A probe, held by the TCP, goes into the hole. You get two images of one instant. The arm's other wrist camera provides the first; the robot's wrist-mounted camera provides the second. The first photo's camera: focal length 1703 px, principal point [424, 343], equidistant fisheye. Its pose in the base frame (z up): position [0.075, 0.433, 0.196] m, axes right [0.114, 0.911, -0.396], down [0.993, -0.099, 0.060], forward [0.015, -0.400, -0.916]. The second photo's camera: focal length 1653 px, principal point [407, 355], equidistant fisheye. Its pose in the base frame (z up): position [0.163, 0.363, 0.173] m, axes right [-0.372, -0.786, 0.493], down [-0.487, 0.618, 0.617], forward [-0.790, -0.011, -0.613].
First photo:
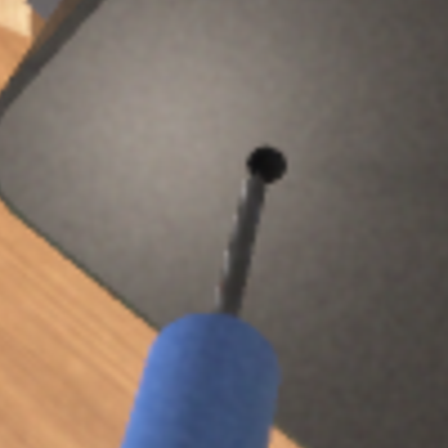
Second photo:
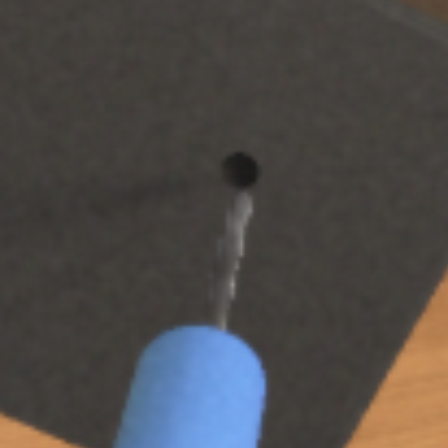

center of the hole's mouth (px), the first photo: [266, 164]
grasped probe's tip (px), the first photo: [258, 174]
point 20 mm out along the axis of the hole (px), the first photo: [245, 264]
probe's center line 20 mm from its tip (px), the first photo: [234, 277]
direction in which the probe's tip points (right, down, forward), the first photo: [0.00, -0.48, 0.88]
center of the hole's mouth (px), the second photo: [239, 170]
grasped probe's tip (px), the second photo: [242, 190]
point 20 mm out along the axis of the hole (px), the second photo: [216, 266]
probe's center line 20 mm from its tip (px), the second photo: [220, 291]
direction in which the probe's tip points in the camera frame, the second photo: [0.00, -0.48, 0.88]
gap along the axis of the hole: 3.6 mm
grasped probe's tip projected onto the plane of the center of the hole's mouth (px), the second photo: [246, 175]
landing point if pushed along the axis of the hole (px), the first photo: [261, 158]
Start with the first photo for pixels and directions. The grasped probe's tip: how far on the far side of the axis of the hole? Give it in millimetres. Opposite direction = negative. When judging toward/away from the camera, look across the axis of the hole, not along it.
-0.5
